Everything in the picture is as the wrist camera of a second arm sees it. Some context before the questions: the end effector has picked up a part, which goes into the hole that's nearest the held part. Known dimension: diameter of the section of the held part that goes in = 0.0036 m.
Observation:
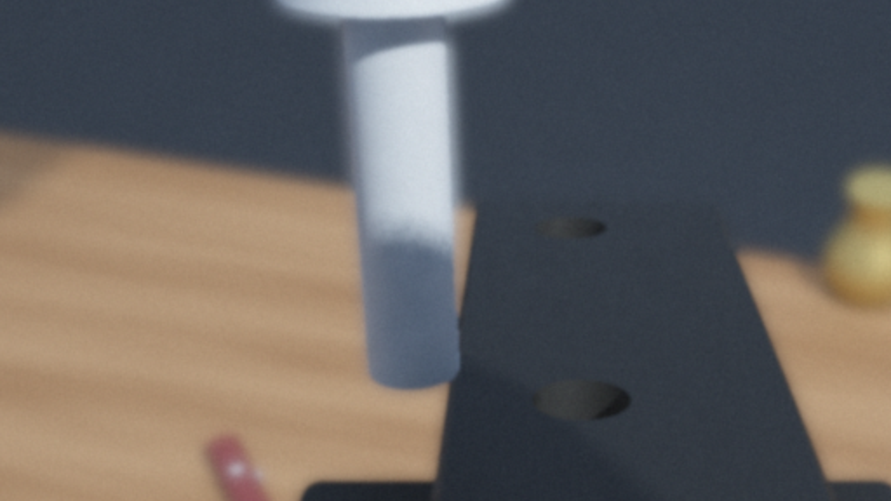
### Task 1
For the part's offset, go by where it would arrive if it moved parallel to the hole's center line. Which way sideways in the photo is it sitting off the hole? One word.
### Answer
left

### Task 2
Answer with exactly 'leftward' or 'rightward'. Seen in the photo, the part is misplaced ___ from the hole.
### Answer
leftward

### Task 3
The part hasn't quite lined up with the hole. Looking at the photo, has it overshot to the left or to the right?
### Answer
It has overshot to the left.

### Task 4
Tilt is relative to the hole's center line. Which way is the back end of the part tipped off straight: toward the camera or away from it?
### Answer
The back end is tipped toward the camera.

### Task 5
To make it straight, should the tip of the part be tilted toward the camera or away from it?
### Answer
The tip should be tilted 2° toward the camera.

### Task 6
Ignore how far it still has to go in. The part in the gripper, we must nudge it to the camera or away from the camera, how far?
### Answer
Away from the camera, 2.2 mm.
